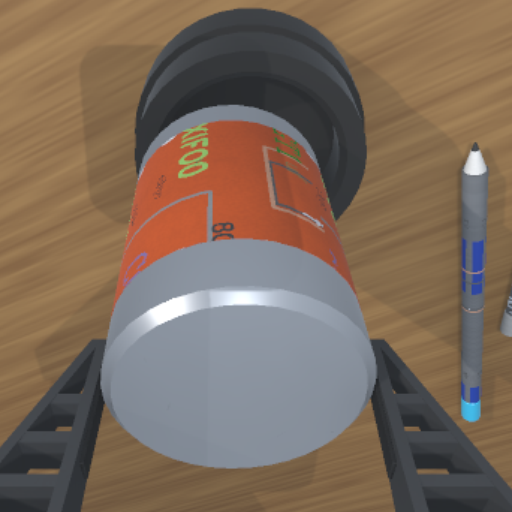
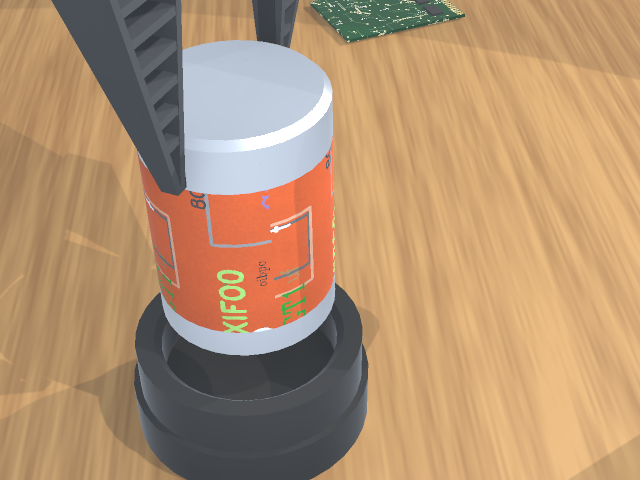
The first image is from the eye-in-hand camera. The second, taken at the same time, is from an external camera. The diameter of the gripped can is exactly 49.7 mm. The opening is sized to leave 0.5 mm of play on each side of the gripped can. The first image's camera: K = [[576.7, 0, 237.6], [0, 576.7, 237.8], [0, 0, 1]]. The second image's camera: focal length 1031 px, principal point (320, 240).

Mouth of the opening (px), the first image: (250, 165)
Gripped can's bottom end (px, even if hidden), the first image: (229, 185)
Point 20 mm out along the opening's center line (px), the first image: (251, 204)
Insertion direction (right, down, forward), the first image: [0.00, -0.61, 0.79]
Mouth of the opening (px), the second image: (249, 330)
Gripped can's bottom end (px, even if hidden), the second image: (249, 297)
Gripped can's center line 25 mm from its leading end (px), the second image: (243, 231)
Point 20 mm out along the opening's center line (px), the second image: (245, 277)
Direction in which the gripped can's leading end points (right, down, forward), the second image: [0.02, 0.76, 0.65]
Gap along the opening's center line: 7.2 mm
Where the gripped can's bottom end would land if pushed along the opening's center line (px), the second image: (250, 315)
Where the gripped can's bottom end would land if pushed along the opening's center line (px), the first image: (230, 172)
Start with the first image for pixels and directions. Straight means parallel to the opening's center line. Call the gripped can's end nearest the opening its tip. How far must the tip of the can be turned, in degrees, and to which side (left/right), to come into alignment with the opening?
2 degrees, right
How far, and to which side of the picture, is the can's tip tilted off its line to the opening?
2° to the left
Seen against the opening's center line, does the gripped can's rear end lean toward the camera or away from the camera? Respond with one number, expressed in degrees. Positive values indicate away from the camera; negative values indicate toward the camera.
0
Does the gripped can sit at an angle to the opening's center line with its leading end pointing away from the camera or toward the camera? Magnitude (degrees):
0°
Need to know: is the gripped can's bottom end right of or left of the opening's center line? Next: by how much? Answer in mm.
Left, 5.9 mm
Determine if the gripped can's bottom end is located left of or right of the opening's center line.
Left
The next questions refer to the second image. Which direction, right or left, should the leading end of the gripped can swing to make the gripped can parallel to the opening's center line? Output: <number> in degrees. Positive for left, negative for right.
1
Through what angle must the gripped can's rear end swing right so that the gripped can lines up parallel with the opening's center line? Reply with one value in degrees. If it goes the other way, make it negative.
1
